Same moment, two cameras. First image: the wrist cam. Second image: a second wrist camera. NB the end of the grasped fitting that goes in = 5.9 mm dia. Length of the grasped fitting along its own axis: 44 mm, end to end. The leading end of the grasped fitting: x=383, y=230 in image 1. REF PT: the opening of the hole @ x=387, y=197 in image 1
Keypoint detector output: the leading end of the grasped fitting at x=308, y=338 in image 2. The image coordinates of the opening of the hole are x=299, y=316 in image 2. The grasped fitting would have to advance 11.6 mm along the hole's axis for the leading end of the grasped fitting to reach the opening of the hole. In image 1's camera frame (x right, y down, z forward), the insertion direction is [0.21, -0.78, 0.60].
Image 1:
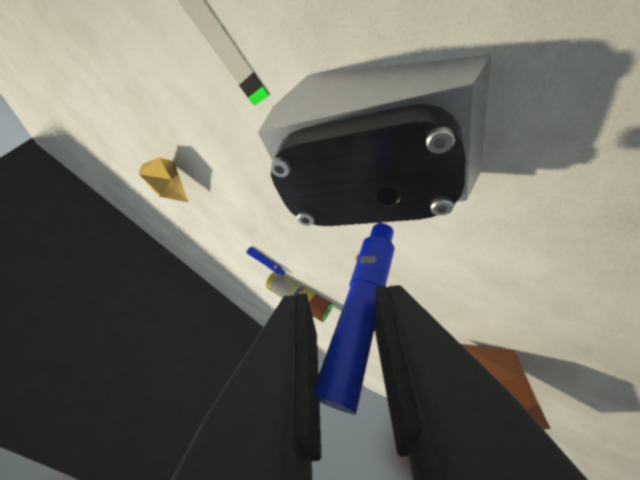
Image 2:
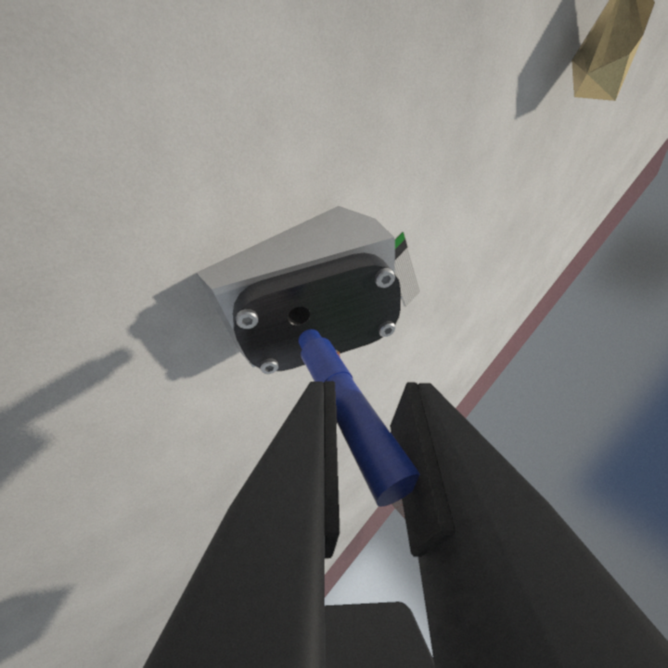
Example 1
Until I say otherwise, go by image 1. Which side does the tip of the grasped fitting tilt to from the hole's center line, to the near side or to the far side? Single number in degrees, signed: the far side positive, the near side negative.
-2.3

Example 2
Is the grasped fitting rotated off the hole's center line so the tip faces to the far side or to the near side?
Near side

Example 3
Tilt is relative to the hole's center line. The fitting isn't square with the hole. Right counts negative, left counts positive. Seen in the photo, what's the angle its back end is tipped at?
8.0°

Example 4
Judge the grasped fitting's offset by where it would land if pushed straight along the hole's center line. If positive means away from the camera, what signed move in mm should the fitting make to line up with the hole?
-1.2 mm

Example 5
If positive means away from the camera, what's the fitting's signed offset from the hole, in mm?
+1.2 mm
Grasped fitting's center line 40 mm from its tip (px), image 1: x=338, y=385
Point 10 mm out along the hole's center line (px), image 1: x=384, y=222
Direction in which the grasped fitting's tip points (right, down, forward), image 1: [0.34, -0.78, 0.53]
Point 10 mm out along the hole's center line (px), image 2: x=306, y=337
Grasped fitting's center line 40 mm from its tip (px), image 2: x=387, y=471
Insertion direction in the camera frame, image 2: [-0.28, -0.64, 0.72]
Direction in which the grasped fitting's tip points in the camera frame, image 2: [-0.41, -0.58, 0.70]
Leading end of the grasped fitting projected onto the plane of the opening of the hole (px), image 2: x=300, y=312
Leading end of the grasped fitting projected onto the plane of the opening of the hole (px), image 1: x=385, y=200
